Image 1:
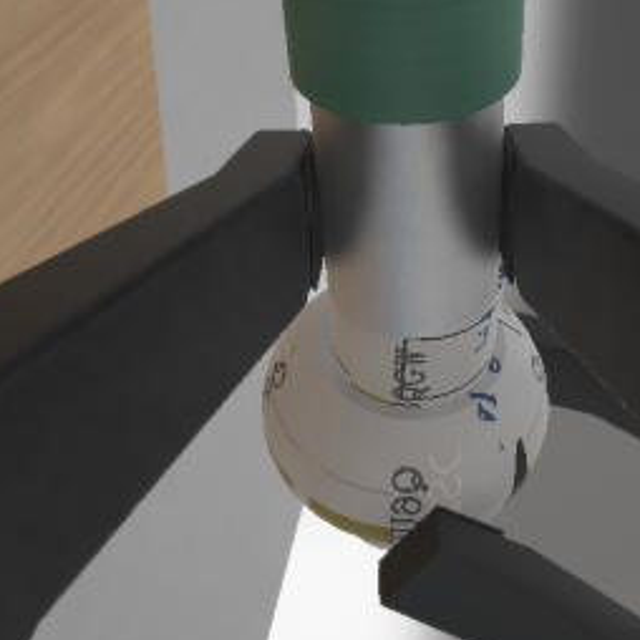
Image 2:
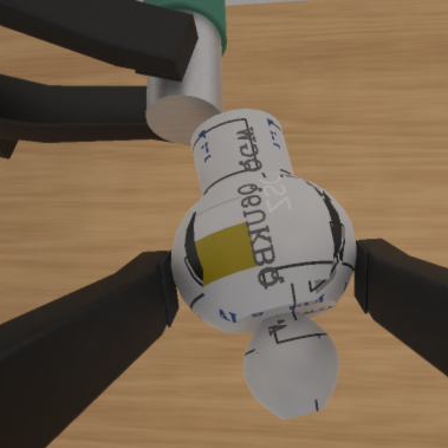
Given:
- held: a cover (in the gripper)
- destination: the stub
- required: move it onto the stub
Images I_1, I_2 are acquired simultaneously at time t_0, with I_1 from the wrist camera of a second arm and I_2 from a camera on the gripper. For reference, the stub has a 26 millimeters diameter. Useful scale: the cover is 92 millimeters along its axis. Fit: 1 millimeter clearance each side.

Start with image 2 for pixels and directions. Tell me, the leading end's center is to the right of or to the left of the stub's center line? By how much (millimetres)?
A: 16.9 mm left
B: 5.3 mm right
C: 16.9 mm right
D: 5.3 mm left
C
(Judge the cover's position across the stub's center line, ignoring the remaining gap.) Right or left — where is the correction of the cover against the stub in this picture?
Left
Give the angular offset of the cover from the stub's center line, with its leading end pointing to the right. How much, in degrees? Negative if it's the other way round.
-9.9
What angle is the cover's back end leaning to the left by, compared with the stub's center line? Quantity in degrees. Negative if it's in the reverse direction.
-9.9
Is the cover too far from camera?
No
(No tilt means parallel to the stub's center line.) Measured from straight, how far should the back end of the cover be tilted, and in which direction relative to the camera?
3.0°, toward the camera
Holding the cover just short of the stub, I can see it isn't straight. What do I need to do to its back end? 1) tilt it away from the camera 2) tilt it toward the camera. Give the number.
2
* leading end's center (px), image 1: [419, 254]
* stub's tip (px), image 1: [413, 279]
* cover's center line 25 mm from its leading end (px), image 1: [411, 343]
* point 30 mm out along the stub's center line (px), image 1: [417, 416]
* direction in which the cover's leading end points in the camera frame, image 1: [0.09, -0.72, -0.69]
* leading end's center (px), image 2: [236, 137]
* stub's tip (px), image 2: [185, 121]
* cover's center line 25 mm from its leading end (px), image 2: [252, 204]
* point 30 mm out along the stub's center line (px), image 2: [186, 199]
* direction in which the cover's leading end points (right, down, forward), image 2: [-0.24, -0.94, 0.23]
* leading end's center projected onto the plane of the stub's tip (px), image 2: [235, 116]
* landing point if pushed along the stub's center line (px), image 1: [418, 213]
